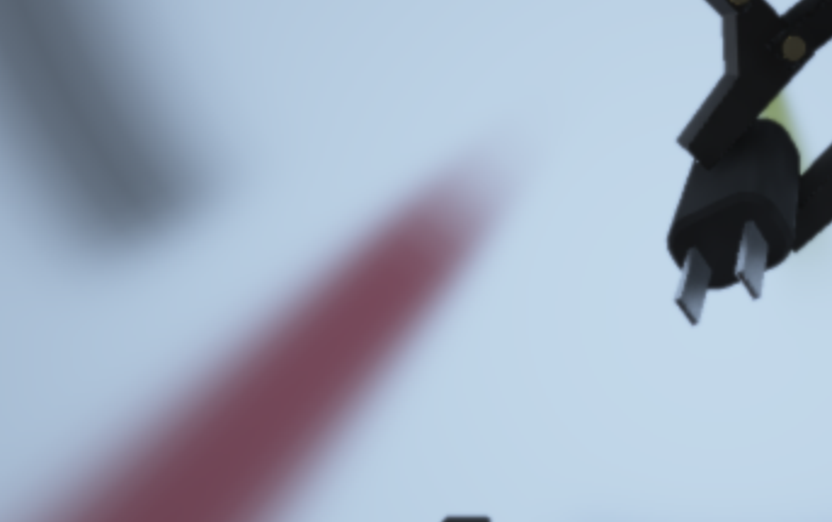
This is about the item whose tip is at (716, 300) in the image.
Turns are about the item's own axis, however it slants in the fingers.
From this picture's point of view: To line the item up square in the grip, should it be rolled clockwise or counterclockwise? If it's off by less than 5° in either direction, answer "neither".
counterclockwise
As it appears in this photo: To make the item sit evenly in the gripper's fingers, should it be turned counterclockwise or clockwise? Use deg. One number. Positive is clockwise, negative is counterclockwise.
-14
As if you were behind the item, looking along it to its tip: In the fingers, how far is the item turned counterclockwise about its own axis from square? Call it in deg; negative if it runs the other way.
14
